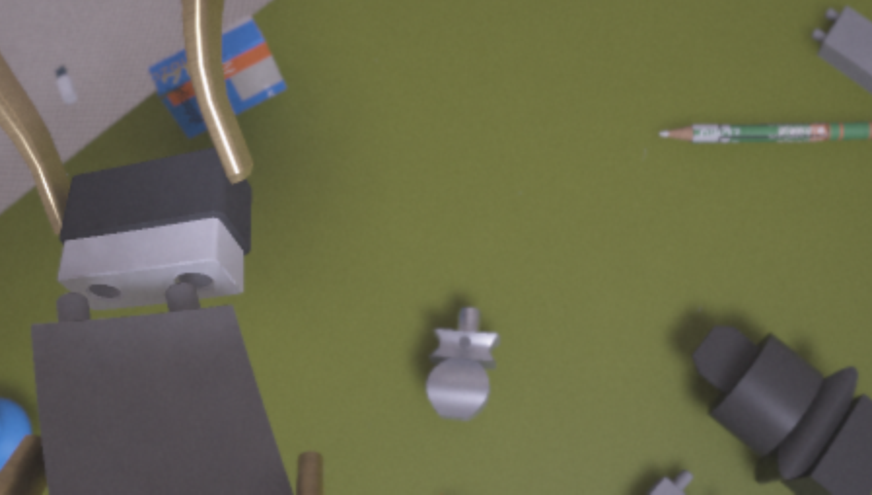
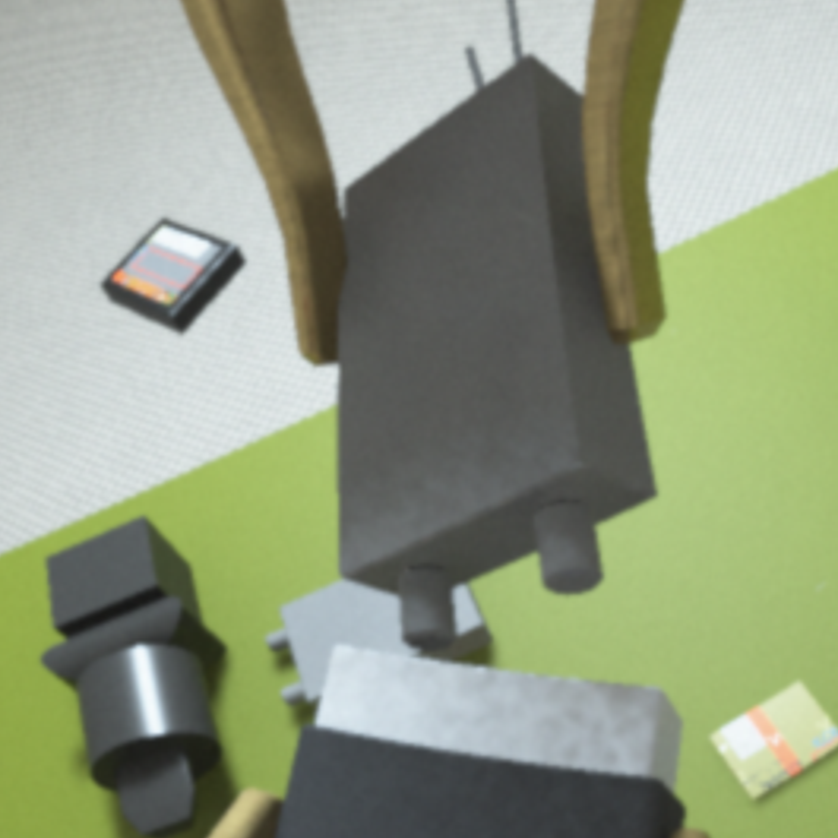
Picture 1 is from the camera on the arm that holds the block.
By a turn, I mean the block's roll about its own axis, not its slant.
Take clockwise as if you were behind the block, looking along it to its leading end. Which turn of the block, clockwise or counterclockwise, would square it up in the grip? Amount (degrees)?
Counterclockwise, 13 degrees
